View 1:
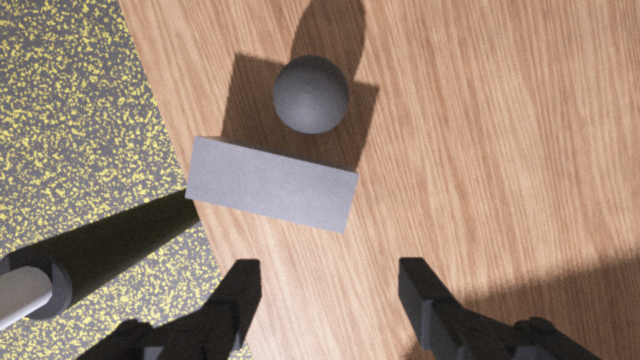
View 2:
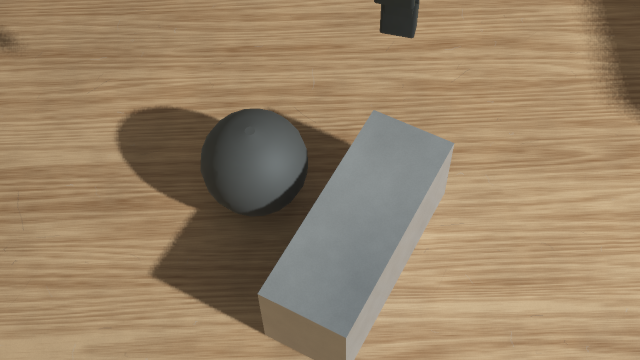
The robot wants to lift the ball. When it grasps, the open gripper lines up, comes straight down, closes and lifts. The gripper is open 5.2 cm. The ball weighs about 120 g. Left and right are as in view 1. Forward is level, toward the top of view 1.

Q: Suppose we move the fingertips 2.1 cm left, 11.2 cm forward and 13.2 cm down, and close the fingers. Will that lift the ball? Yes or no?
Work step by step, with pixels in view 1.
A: Open fingertips: (269, 62) and (334, 60)
Their height above the table: 7.5 cm
Way in: clear.
Between the pads: nothing. They close 0.7 cm short of it.
Answer: No

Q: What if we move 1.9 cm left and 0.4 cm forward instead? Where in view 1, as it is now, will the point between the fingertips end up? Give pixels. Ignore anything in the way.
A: (279, 267)
